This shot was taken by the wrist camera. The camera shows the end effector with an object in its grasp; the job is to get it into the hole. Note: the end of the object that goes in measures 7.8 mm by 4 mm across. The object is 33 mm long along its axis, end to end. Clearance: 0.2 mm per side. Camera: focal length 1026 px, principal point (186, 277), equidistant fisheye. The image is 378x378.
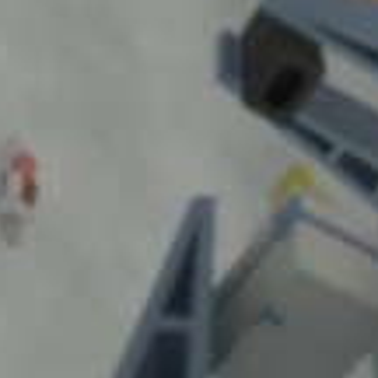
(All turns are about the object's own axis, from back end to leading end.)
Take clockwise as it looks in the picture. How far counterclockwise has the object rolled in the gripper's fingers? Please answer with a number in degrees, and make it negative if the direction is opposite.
-29

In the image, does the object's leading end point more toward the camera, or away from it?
away

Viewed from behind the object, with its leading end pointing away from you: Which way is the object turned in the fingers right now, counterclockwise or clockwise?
clockwise
